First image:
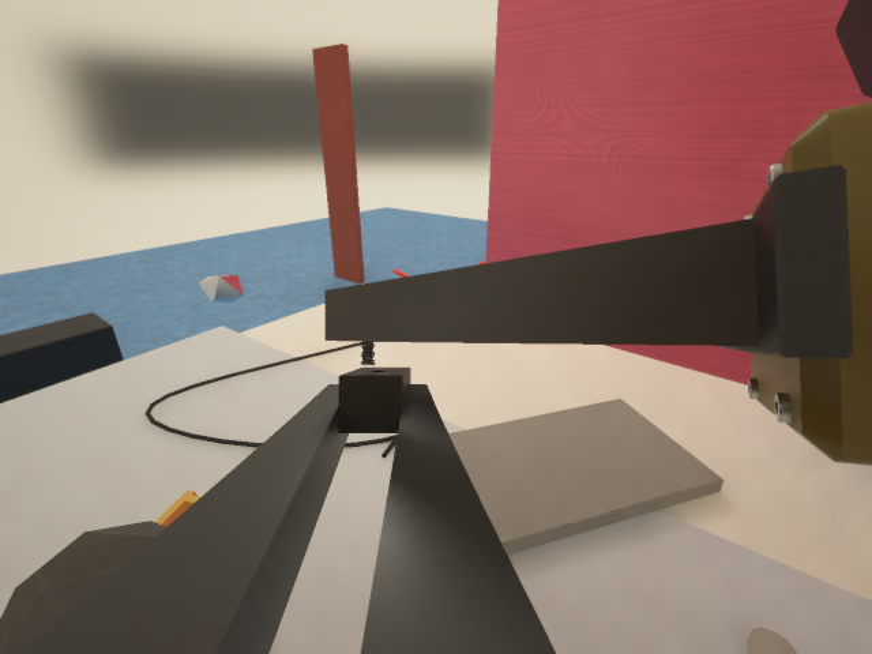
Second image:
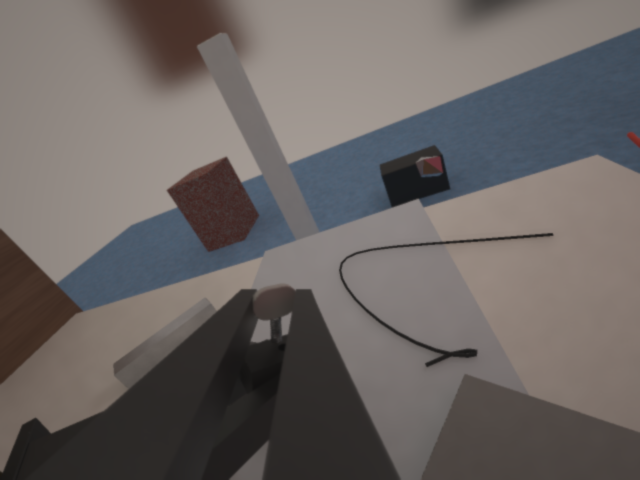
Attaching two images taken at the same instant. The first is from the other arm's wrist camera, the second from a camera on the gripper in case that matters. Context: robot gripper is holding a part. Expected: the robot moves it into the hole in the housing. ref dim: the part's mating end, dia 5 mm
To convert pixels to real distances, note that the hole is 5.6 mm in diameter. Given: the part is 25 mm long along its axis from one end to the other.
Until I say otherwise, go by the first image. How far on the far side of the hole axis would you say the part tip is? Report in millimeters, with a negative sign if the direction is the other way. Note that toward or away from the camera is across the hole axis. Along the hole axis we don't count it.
-1.8
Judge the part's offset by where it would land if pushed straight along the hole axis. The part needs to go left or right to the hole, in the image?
Right
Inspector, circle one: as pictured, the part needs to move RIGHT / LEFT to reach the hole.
Right
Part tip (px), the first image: (367, 364)
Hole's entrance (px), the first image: (378, 371)
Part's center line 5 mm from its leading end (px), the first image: (367, 348)
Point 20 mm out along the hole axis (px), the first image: (379, 308)
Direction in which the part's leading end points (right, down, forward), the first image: [0.00, 1.00, -0.03]
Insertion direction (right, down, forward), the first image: [0.00, 1.00, -0.03]
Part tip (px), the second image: (276, 340)
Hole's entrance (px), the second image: (284, 347)
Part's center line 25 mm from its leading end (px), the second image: (274, 286)
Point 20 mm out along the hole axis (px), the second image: (283, 304)
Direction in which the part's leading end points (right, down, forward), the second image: [0.00, 0.97, 0.26]
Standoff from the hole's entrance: 2.1 mm
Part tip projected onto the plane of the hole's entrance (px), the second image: (276, 344)
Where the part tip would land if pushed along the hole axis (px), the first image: (367, 371)
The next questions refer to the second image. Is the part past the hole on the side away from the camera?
Yes
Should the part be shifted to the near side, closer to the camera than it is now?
Yes
